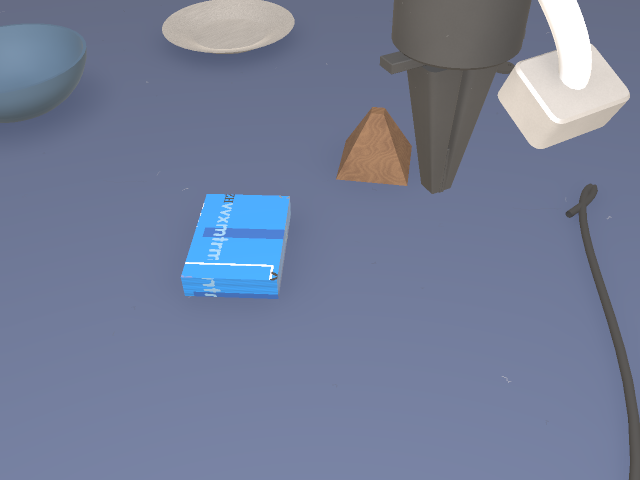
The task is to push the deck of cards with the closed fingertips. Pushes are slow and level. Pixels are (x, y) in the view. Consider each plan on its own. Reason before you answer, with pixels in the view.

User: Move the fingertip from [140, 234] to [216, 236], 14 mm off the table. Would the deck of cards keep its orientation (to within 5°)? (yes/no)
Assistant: Center of mass: [240, 243]
Looking along the push, its line passes 1 mm left of the center of mass.
That leaves almost no lever to turn it.
Answer: yes

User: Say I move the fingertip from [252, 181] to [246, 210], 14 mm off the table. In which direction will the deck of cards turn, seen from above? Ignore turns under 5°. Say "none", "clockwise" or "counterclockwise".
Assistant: Center of mass: [240, 243]
The line of the push goes through the center of mass.
That leaves almost no lever to turn it.
Answer: none

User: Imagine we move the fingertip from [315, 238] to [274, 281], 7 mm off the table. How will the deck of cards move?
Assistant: Center of mass: [240, 243]
Looking along the push, its line passes 42 mm left of the center of mass.
Pushing on the left turns it clockwise.
Answer: It slides, and turns clockwise by about 15° (seen from above).

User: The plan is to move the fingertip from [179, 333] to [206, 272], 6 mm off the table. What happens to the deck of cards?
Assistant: Center of mass: [240, 243]
Looking along the push, its line passes 16 mm left of the center of mass.
Pushing on the left turns it clockwise.
Answer: It slides, and turns clockwise by about 10° (seen from above).

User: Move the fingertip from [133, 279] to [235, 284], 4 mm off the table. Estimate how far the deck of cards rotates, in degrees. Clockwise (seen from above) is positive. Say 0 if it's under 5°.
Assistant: Center of mass: [240, 243]
Looking along the push, its line passes 37 mm right of the center of mass.
Pushing on the right turns it counterclockwise.
Answer: -36

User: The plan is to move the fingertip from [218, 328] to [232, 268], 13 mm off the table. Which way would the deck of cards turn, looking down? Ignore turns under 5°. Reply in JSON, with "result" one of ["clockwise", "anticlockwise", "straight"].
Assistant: Center of mass: [240, 243]
The line of the push goes through the center of mass.
That leaves almost no lever to turn it.
Answer: {"result": "straight"}

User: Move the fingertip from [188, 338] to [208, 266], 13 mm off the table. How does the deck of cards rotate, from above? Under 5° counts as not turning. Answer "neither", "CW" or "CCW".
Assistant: Center of mass: [240, 243]
Looking along the push, its line passes 18 mm left of the center of mass.
Pushing on the left turns it clockwise.
Answer: CW

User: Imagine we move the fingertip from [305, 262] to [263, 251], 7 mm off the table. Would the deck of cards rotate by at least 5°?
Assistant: Center of mass: [240, 243]
The line of the push goes through the center of mass.
That leaves almost no lever to turn it.
Answer: No
